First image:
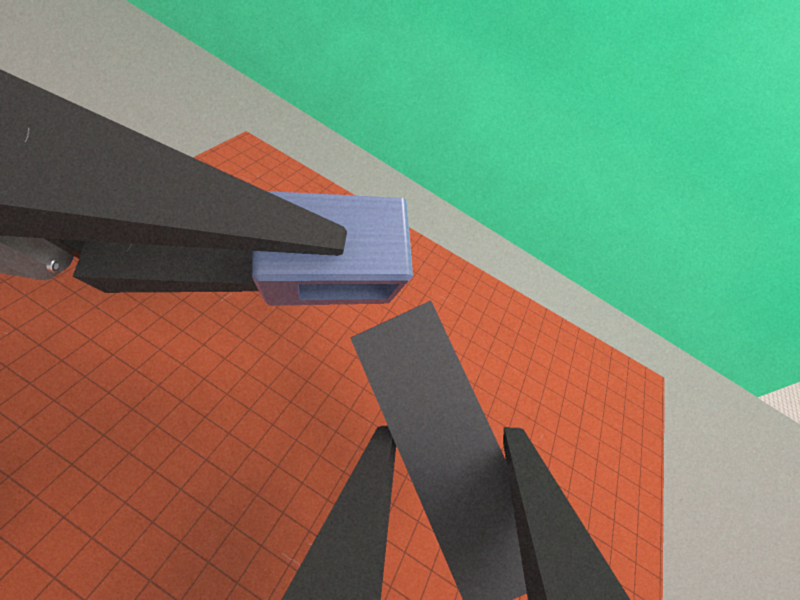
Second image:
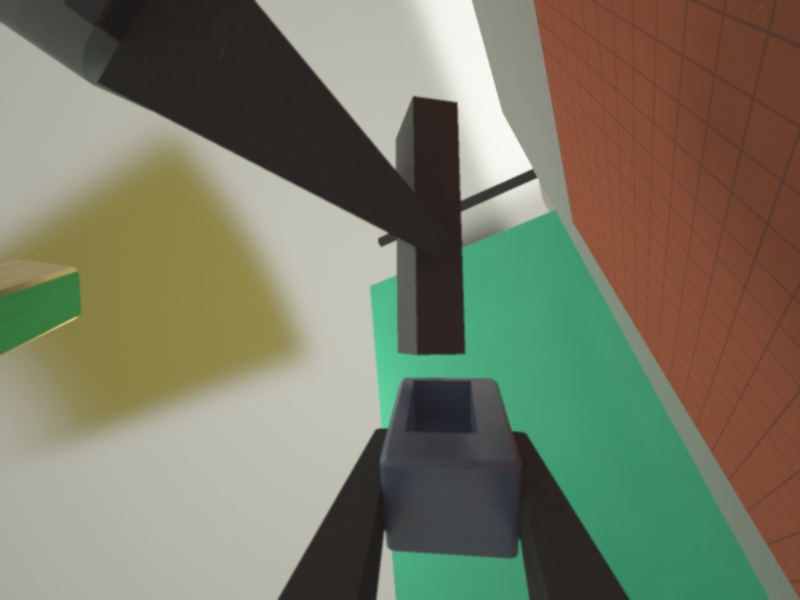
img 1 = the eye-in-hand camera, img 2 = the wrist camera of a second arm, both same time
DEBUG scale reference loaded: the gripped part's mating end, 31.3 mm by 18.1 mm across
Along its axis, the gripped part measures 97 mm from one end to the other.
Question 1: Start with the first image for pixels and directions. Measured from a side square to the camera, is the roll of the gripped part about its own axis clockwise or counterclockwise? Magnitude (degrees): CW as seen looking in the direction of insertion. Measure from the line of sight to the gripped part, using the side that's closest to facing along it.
counterclockwise, 5°

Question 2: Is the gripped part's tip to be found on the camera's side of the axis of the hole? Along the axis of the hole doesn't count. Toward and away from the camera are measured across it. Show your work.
The first image: tip at (393, 320), hole at (347, 292)
The second image: tip at (428, 353), hole at (441, 403)
Let g be the gap along the axis, d the offset away from the first image's camera, and s the offset to the right in the first image
s ≈ 16.7 mm
In the first image it looks 11.0 mm out along the axis: 0.97 g + 0.25 d - 0.01 s = 11.0
In the second image it looks -4.7 mm across the axis (right is positive): 0.99 d - 0.14 s = -4.7
Solving: g = 12.1 mm, d = -2.4 mm
Answer: yes

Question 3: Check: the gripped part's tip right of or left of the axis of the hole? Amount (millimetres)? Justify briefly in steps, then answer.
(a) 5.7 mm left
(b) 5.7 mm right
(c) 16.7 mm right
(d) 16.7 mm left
Tip at (393, 320), hole at (347, 292)
Gap along the axis ≈ 12.3 mm
Pushed straight in, it lands at (391, 288)
Its miss has a component of 43.8 px right
Scale that way ≈ 2.62 px/mm
Offset = 43.8 / 2.62 = 16.7 mm
Answer: c

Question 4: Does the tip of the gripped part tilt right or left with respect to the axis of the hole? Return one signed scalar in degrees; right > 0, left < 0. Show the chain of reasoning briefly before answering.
Tip at (393, 320)
50 mm back along its center line: (450, 447)
If it were straight, that would be at (402, 463)
The difference has a component of 49.7 px right
At about 2.84 px/mm, that's 49.7 / 2.84 = 17.5 mm
Its rear end leans asin(17.5 / 50) = 20° that way, so its tip points left
Answer: -20

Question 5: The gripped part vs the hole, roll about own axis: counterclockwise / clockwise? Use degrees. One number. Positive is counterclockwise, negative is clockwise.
20

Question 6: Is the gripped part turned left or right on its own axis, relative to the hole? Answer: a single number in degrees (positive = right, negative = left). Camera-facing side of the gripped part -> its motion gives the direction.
-20

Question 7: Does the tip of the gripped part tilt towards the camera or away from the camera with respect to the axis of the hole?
towards

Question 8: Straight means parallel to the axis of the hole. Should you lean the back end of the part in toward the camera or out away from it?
toward

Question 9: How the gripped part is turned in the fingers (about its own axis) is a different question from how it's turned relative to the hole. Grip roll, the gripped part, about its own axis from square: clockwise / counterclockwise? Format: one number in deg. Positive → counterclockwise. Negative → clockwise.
-2
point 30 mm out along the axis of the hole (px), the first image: (350, 371)
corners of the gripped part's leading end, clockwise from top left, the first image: (349, 337), (431, 300), (431, 304), (360, 337)
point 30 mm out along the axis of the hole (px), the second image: (439, 323)
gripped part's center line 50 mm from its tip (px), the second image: (426, 230)
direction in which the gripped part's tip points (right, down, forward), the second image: [0.01, 0.99, -0.11]
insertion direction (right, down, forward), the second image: [0.05, 0.97, 0.24]
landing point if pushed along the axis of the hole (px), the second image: (429, 382)

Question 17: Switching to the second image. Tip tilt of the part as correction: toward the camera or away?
As correction, the tip should be tilted 21° away from the camera.

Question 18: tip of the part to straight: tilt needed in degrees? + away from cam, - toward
+21°
